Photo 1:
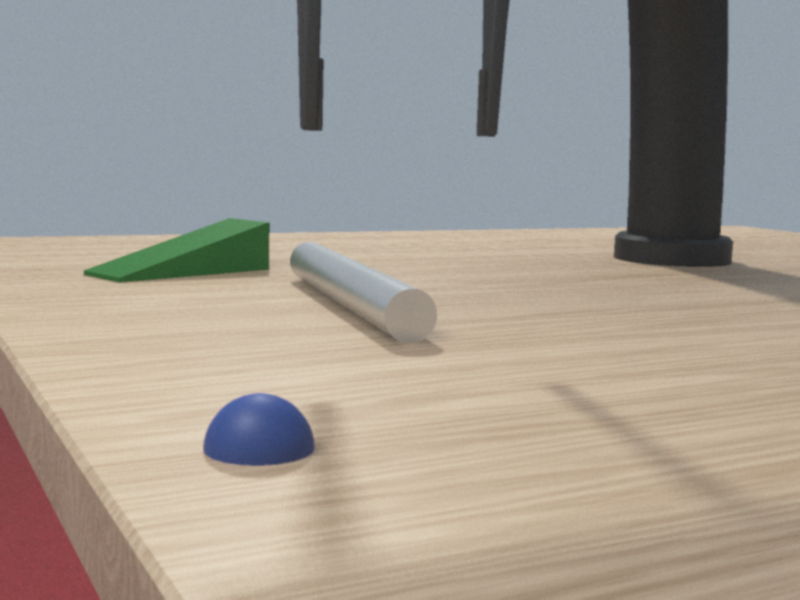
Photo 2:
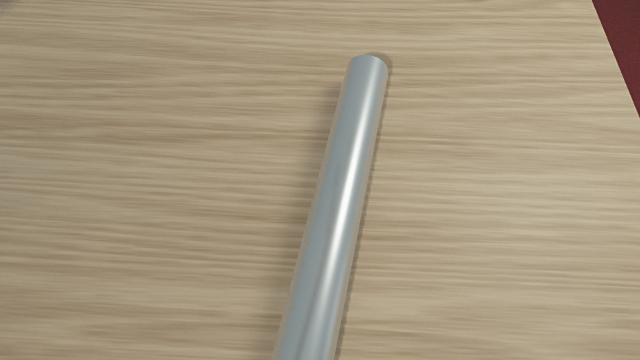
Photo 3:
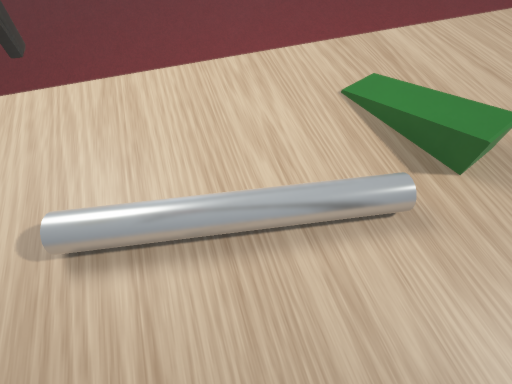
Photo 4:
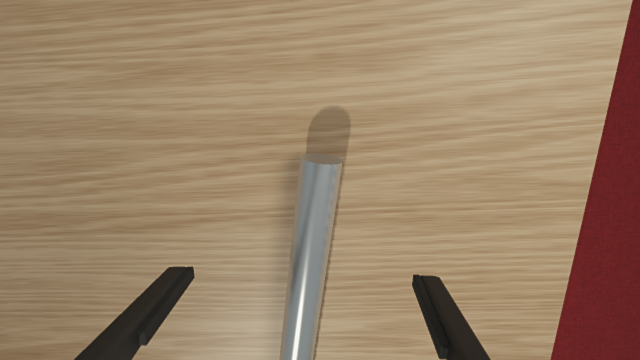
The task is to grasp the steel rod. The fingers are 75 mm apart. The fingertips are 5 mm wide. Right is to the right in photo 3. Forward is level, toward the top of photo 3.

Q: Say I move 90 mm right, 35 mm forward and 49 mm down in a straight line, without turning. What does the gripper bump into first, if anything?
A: Nothing
